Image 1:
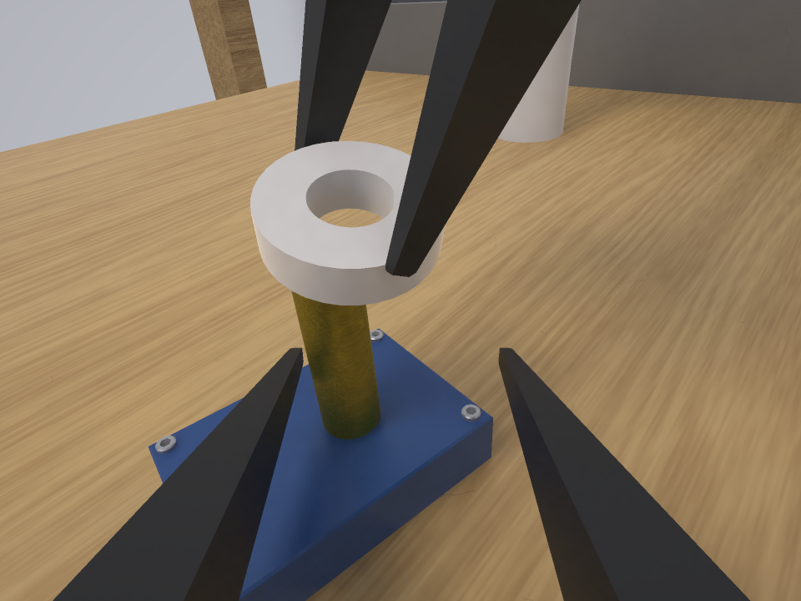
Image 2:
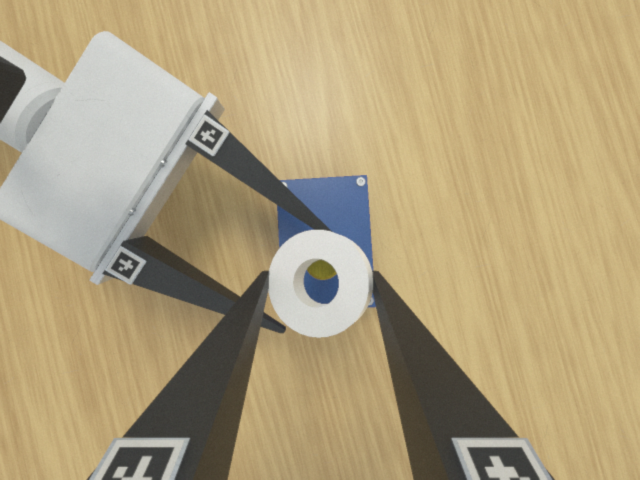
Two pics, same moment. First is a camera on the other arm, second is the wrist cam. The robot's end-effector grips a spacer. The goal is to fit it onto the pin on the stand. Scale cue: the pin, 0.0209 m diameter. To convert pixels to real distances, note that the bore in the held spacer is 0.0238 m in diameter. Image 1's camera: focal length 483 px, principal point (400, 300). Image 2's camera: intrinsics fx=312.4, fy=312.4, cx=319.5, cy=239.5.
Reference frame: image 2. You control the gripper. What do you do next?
Tilt the spacer's tail end 18 deg to the right and 3 deg toward the bottom of the picture, pivoting on its leading end. Shift the spacer 10 mm toward the top of the picture. Then push it straight on.
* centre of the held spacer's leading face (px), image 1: (351, 235)
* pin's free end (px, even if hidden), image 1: (325, 273)
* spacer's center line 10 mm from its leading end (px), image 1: (351, 208)
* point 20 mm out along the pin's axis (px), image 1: (313, 209)
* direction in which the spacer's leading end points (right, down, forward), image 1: [-0.07, 0.63, 0.78]
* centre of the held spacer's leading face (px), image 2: (324, 281)
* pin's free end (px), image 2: (323, 261)
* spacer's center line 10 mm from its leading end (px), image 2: (318, 282)
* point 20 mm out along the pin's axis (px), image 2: (323, 262)
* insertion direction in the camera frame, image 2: [0.00, 0.04, 1.00]
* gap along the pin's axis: 9 mm
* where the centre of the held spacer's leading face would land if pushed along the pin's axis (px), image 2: (324, 279)
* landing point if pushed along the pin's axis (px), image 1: (355, 261)
